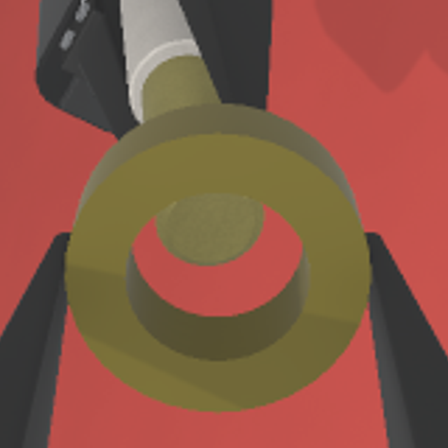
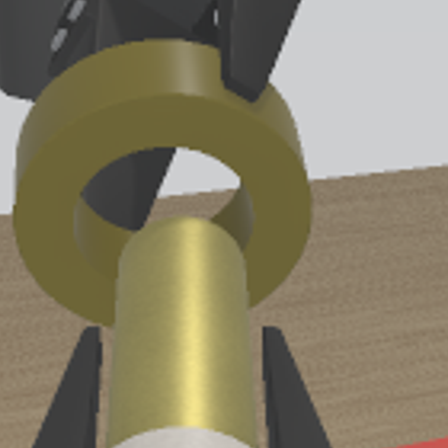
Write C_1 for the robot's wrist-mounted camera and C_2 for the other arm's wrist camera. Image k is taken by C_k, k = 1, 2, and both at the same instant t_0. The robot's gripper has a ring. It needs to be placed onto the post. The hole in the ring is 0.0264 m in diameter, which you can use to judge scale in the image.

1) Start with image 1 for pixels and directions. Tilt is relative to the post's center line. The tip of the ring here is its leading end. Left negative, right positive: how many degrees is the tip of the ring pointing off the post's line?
4°

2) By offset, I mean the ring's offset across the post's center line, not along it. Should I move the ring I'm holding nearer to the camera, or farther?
I should move it farther.

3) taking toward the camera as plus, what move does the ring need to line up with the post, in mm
-3 mm

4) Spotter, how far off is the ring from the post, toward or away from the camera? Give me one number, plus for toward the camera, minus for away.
+3 mm

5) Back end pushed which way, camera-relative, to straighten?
Away from the camera.

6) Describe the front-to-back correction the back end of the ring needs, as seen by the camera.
Leaning away from the camera
